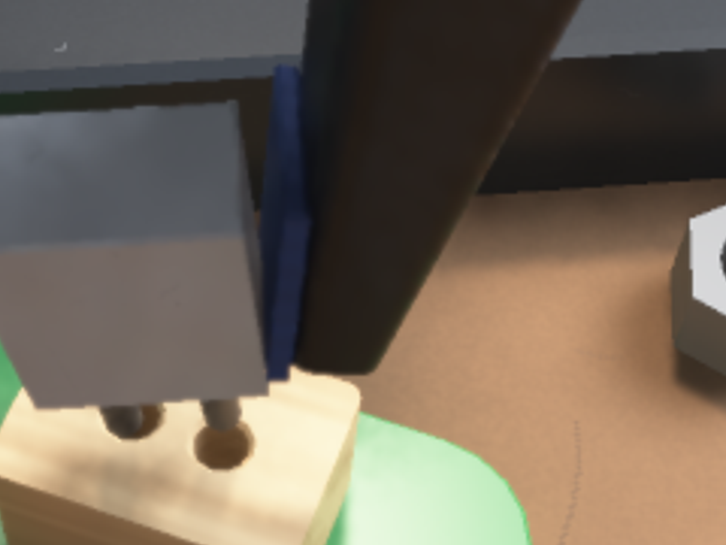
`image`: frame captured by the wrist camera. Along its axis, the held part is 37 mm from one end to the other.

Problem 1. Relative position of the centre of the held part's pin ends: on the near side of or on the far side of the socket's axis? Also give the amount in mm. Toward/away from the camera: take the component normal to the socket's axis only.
near side, 1 mm
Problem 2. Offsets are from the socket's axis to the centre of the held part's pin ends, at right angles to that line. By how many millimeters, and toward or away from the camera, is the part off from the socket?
1 mm toward the camera.
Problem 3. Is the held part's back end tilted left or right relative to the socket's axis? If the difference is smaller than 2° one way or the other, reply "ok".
left
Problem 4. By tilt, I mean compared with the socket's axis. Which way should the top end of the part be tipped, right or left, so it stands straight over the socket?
It should be tipped right.
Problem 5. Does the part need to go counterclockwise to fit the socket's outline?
No
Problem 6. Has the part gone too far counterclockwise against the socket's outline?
Yes
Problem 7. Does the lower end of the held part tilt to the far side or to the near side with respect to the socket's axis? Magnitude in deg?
far side, 10°
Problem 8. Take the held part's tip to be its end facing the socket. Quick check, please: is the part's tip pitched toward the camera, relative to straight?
No
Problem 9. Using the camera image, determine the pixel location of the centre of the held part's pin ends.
(173, 416)
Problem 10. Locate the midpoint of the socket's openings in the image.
(176, 428)
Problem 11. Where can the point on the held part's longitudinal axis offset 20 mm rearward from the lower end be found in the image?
(137, 303)
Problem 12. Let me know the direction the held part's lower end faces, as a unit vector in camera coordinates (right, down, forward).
[0.03, 0.22, 0.97]
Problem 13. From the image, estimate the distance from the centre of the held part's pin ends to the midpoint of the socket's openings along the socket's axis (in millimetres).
4 mm
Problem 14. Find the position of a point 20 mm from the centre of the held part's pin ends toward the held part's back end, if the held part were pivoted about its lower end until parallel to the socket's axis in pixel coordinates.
(163, 259)
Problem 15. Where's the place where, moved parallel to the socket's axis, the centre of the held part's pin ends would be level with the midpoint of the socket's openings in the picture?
(174, 443)
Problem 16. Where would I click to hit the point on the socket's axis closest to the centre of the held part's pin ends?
(174, 400)
